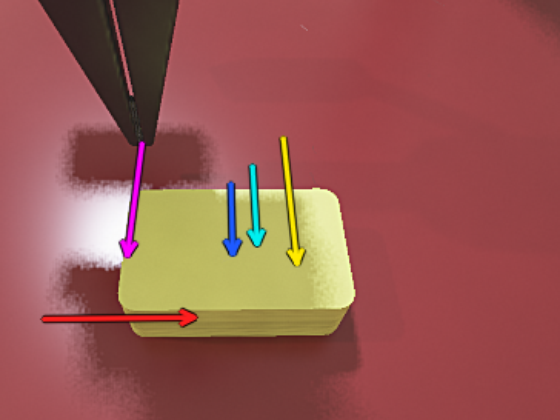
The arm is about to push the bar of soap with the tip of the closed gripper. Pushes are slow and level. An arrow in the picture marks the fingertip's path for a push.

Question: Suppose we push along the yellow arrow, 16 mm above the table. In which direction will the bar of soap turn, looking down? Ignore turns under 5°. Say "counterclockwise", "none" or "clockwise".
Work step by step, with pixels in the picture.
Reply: The push goes from (283, 138) to (297, 263).
In the picture, it goes mostly down.
The center of mass is at (234, 261).
The push's line passes right of the center of mass.
Pushing down, right of the center of mass, turns it clockwise.
Answer: clockwise
